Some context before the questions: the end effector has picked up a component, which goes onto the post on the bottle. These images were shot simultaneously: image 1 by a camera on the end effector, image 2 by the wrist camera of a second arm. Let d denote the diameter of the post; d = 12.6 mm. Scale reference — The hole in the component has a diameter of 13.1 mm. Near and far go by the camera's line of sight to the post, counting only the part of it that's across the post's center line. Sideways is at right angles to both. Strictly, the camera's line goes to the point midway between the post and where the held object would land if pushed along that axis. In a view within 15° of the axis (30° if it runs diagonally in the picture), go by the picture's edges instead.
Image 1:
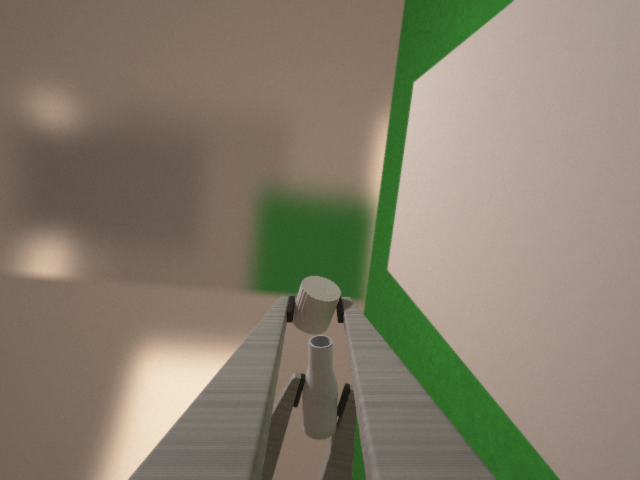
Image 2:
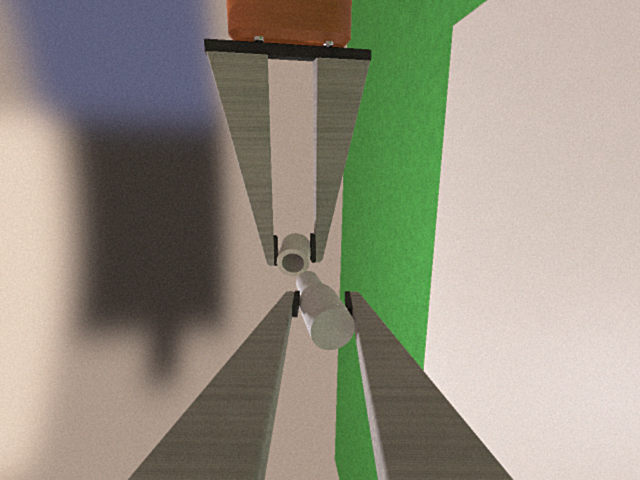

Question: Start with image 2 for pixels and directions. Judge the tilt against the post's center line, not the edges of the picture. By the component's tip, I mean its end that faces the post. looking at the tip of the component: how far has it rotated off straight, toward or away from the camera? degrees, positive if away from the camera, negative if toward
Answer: +5.2°

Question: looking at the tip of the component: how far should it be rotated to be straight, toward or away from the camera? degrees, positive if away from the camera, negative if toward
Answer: -5.2°

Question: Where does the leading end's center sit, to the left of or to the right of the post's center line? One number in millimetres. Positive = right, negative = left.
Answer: -2.4

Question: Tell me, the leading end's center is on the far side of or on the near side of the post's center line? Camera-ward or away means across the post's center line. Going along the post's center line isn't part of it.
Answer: near side

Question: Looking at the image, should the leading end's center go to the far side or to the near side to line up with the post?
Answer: far side

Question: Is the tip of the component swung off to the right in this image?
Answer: No.
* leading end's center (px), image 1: (310, 320)
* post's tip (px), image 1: (320, 341)
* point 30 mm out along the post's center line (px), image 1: (321, 286)
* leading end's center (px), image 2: (292, 263)
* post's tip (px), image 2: (307, 281)
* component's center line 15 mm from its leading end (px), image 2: (295, 250)
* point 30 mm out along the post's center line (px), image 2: (297, 263)
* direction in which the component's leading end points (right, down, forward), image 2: [-0.04, 0.47, -0.88]
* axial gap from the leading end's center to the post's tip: 14.8 mm
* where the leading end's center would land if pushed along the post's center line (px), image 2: (297, 272)
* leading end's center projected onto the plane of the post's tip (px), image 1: (309, 347)

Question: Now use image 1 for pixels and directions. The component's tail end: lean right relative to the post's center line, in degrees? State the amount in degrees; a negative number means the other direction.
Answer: 15.2

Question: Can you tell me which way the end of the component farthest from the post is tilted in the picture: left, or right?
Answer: Right
